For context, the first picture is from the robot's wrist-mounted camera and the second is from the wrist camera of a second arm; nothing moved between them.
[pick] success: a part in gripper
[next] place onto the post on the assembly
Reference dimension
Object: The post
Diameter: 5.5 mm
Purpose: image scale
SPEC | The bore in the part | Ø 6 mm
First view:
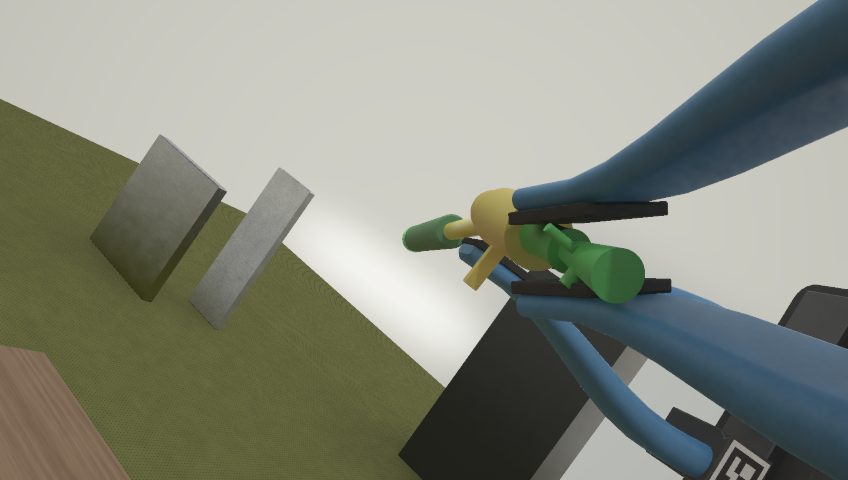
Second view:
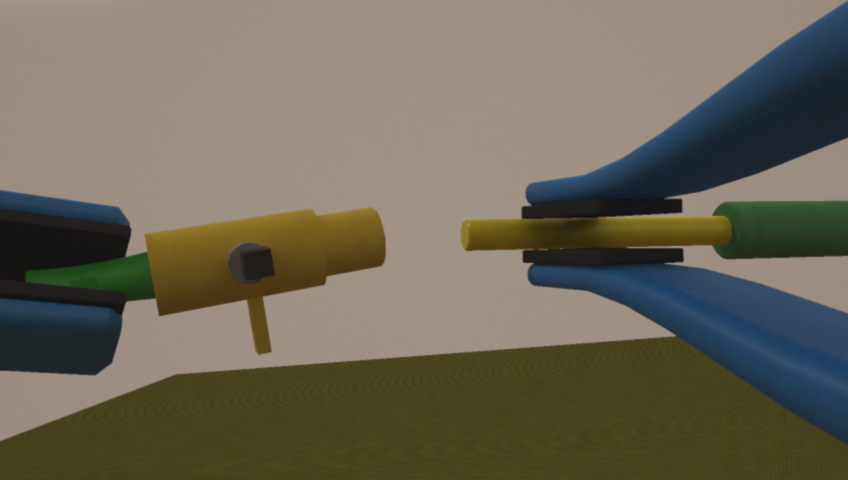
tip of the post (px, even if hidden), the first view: (488, 223)
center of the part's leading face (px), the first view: (492, 212)
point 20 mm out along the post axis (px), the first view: (508, 219)
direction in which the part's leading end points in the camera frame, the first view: [-0.14, -0.15, 0.98]
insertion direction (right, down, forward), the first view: [-0.14, 0.03, 0.99]
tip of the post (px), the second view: (464, 235)
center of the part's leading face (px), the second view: (376, 236)
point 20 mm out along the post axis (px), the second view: (350, 237)
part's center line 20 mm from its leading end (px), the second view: (261, 256)
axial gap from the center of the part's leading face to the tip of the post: 15 mm
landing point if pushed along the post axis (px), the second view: (459, 235)
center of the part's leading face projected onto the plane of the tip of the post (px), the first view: (478, 216)

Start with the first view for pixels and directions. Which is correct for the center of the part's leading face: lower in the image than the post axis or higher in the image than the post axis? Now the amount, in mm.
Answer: higher, 2 mm

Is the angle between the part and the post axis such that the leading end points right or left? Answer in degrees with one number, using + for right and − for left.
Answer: 0

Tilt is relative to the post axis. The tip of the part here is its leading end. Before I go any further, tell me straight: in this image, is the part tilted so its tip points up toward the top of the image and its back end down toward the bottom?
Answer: Yes

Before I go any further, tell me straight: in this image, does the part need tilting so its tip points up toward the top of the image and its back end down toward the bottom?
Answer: No

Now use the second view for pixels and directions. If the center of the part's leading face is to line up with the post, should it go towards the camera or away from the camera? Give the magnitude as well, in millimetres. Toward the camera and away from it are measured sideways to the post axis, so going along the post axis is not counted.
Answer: towards, 3 mm

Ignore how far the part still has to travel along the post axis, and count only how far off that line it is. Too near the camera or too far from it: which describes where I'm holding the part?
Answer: Too far from it.
